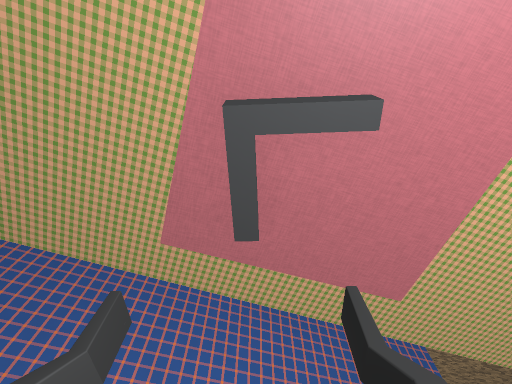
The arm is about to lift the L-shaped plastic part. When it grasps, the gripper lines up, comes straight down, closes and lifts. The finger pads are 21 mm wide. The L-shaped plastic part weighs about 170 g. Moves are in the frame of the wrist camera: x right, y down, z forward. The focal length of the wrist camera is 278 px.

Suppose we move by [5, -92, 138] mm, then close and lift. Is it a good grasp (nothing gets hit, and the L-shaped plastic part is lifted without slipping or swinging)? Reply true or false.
true

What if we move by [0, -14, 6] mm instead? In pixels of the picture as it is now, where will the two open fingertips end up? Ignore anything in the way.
[132, 273] and [339, 268]

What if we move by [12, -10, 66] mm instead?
[187, 253] and [331, 250]

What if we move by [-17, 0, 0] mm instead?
[90, 307] and [306, 303]

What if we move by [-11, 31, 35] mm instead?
[136, 335] and [305, 332]

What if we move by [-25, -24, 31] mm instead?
[108, 242] and [282, 238]

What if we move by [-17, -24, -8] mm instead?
[78, 259] and [308, 253]
